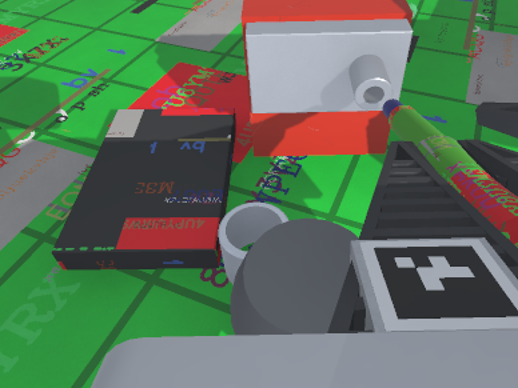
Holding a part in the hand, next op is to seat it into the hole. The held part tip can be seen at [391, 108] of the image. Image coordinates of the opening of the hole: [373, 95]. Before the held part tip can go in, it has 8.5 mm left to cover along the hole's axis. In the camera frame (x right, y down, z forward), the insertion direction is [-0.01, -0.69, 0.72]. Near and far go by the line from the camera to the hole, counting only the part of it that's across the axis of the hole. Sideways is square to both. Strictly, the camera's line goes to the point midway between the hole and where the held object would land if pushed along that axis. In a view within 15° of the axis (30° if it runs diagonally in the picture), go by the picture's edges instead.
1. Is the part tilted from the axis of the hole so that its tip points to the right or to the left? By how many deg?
left, 8.6 degrees
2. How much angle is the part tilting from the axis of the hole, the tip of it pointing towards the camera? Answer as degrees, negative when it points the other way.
-19.6
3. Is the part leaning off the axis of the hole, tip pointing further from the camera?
yes
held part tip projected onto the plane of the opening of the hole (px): [387, 94]
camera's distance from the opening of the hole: 15.9 cm
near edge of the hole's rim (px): [371, 87]
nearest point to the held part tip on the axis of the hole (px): [377, 109]
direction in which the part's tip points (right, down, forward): [-0.02, -0.38, 0.93]
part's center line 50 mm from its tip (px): [446, 162]
